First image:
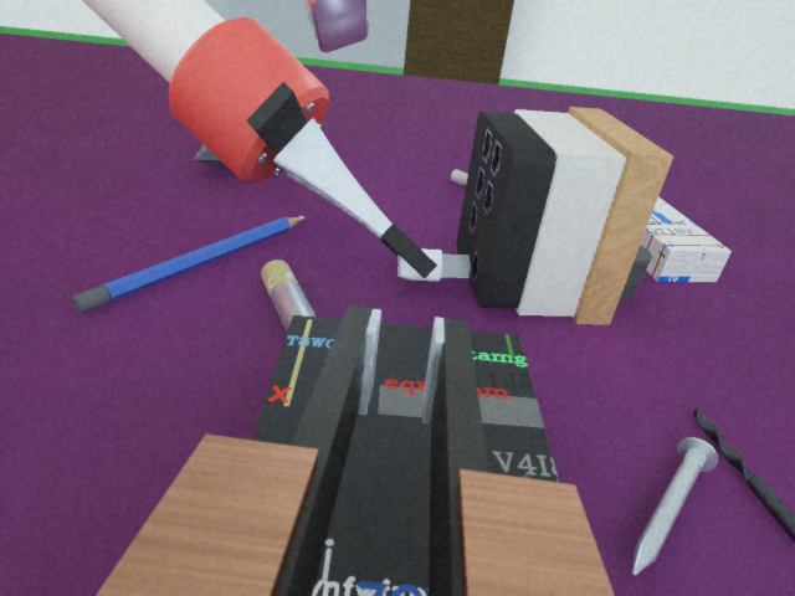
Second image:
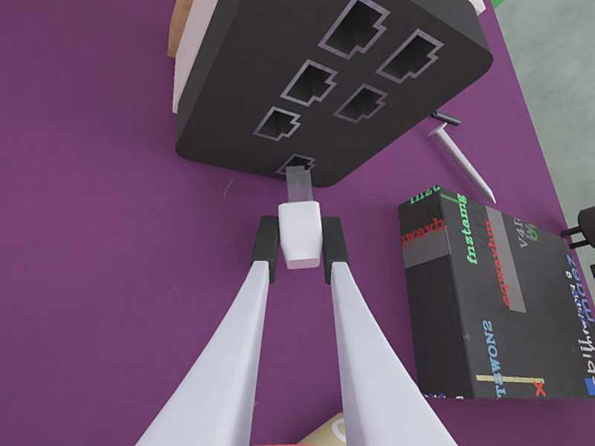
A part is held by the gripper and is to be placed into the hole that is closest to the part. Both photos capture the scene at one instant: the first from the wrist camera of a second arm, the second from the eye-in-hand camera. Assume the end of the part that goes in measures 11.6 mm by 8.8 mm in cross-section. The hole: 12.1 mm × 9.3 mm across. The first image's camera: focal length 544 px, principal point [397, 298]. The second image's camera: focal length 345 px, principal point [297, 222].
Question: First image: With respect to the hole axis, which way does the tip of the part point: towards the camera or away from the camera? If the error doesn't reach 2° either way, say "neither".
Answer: neither
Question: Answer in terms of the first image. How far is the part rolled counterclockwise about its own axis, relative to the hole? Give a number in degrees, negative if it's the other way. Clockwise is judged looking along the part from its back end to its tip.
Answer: 32
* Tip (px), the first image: [467, 266]
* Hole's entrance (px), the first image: [474, 266]
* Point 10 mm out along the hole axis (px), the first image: [455, 266]
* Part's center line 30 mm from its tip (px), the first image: [409, 264]
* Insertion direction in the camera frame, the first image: [0.99, 0.03, 0.13]
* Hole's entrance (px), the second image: [295, 166]
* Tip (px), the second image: [295, 173]
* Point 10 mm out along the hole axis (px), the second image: [297, 189]
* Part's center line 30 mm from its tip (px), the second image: [302, 249]
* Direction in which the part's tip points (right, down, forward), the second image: [-0.08, -0.93, 0.36]
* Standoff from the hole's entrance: 3 mm
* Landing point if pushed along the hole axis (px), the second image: [294, 166]
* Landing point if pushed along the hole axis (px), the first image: [474, 266]
